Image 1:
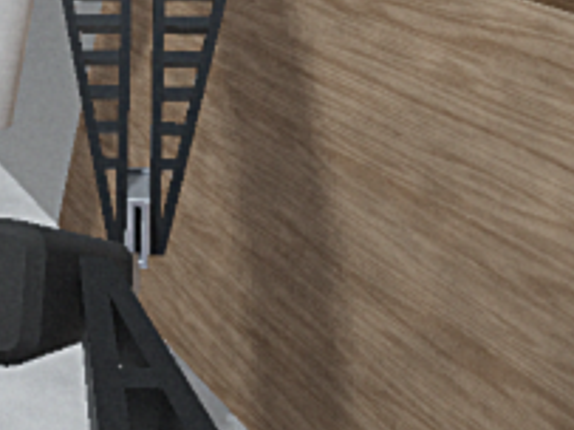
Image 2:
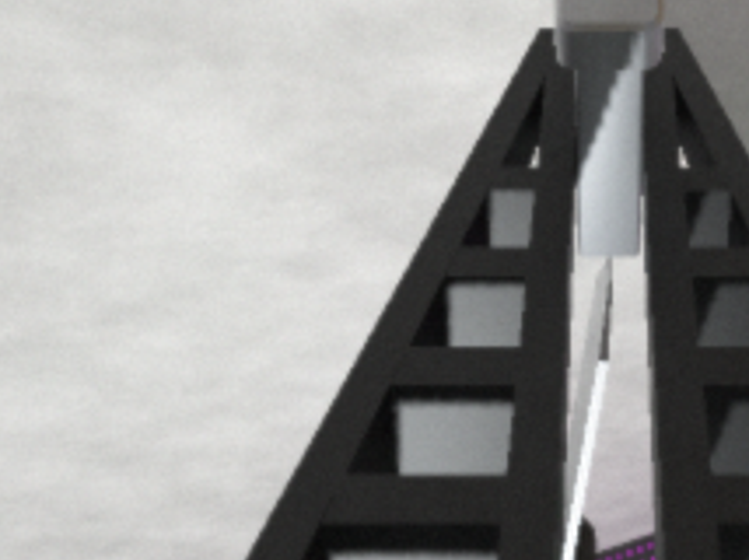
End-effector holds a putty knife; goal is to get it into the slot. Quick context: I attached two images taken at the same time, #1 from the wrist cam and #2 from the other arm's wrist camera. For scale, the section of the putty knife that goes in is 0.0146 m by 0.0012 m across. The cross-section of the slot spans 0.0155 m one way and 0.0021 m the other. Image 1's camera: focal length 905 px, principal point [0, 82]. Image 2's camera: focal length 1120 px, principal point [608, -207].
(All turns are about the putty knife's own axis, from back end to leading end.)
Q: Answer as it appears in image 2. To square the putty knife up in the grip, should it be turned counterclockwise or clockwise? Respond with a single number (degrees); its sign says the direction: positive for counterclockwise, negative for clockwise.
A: -4
